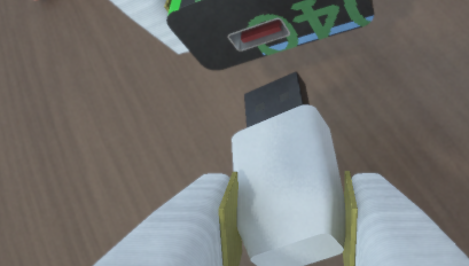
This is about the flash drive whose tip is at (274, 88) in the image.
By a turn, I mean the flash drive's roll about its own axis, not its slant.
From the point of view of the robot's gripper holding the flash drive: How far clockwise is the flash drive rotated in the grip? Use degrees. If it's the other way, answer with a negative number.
-24
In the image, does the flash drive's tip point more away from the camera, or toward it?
away
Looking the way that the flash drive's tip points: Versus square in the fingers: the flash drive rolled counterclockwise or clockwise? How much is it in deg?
counterclockwise, 24°
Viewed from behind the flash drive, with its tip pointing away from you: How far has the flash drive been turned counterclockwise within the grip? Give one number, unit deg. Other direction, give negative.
24
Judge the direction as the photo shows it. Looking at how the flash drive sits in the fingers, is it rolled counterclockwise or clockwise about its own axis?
counterclockwise
